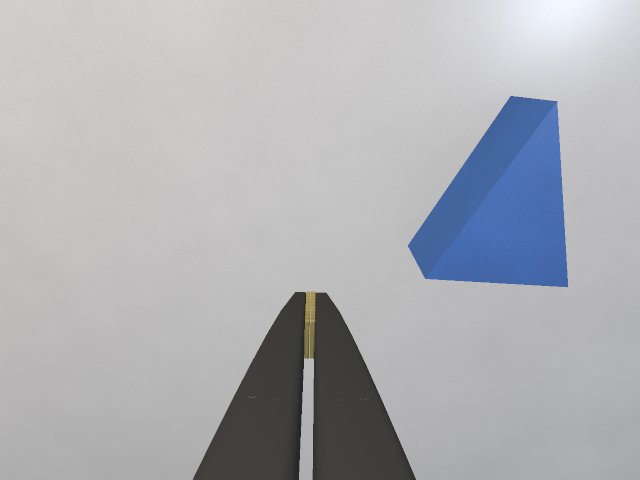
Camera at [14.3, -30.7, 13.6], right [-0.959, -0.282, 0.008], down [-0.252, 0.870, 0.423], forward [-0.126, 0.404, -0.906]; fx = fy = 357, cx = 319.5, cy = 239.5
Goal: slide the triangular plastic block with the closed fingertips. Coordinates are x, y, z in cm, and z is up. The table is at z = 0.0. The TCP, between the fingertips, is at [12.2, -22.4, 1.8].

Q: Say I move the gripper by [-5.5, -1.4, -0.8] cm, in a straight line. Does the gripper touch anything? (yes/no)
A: no

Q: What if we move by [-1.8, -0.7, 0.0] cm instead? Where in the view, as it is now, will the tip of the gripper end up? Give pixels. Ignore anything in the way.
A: [357, 305]

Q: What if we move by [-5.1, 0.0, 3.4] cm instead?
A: [456, 404]
